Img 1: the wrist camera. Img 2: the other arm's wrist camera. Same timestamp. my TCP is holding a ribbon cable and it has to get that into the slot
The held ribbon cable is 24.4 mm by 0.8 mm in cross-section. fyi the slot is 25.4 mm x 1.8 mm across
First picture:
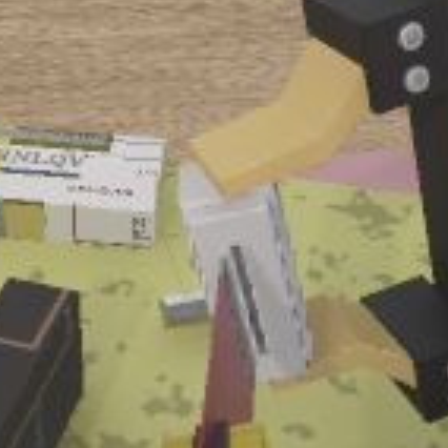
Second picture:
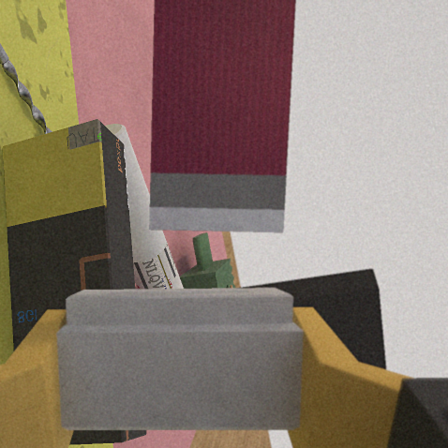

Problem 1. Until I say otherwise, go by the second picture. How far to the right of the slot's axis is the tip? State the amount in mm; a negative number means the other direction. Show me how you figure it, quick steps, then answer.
Tip at (215,231), slot at (178,291)
Gap along the axis ≈ 11.0 mm
Pushed straight in, it lands at (215,291)
Its miss has a component of 37.1 px to the right
Scale that way ≈ 5.38 px/mm
Offset = 37.1 / 5.38 = 6.9 mm
So: 6.9

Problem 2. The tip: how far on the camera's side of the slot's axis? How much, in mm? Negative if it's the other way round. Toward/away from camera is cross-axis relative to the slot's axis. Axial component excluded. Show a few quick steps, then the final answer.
The second picture: tip at (215,231), slot at (178,291)
The first picture: tip at (239,304), slot at (249,302)
Let g be the gap along the axis, d the offset away from the second picture's camera, and s the offset to the right in the second picture
s ≈ 6.9 mm
In the second picture it looks 11.0 mm out along the axis: 1.0 g + 0.09 d = 11.0
In the first picture it looks -1.9 mm across the axis (right is positive): -0.99 d - 0.14 s = -1.9
Solving: g = 10.9 mm, d = 0.9 mm
So: -0.9

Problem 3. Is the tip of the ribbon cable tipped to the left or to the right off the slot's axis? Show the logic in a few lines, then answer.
Tip at (215,231)
30 mm back along its center line: (222,57)
If it were straight, that would be at (216,54)
The difference has a component of 6.1 px to the right
At about 5.78 px/mm, that's 6.1 / 5.78 = 1.1 mm
Its rear end leans asin(1.1 / 30) = 2° that way, so its tip points to the left
So: left

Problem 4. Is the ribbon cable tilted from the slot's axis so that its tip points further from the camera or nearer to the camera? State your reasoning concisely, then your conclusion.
If it were straight, the ribbon cable would be seen about 92° from end-on
It's seen about 95° from end-on
Its rear end leans 95 - 92 = 3° further from the camera, so its tip points nearer to the camera
So: nearer

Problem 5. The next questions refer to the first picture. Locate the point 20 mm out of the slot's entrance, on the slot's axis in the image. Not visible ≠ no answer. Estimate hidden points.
(252,364)

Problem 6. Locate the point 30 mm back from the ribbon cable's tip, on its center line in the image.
(231,406)

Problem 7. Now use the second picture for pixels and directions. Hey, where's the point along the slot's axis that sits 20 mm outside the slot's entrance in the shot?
(177,180)

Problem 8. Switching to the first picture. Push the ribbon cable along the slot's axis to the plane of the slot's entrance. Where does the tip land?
(238,273)
